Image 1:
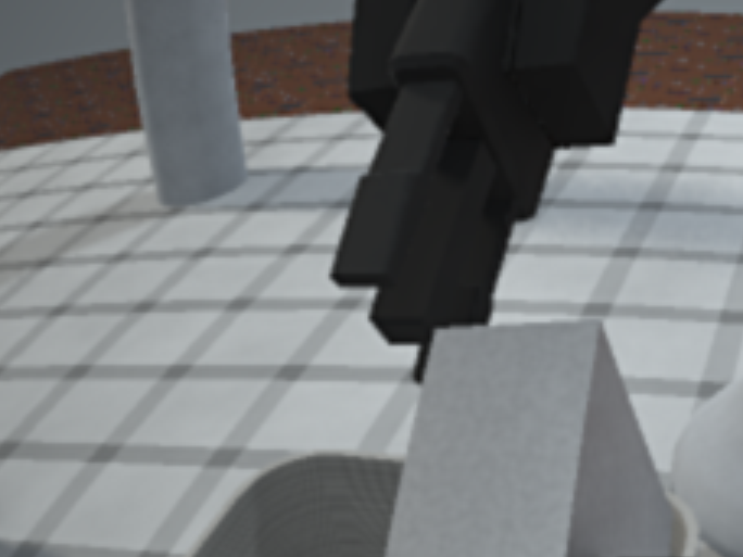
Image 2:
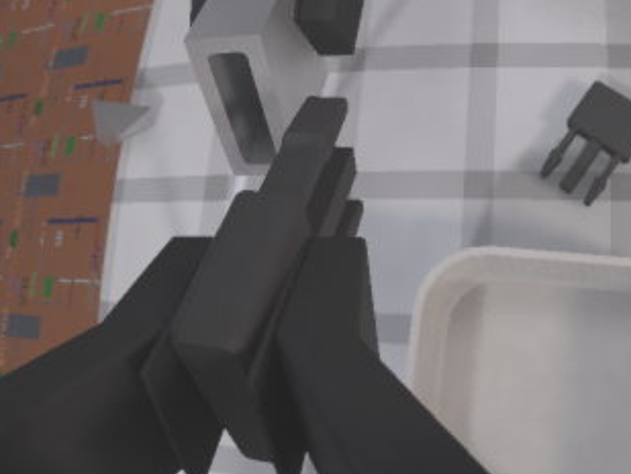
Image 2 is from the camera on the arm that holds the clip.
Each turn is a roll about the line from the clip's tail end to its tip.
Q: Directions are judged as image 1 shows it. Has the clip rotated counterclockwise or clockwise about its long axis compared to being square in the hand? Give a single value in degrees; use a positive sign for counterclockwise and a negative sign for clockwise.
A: 0
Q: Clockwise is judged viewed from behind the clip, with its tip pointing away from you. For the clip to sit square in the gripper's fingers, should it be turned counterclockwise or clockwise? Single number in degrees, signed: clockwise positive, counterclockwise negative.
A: 0
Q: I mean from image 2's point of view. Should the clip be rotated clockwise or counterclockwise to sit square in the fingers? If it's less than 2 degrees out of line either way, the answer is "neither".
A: neither
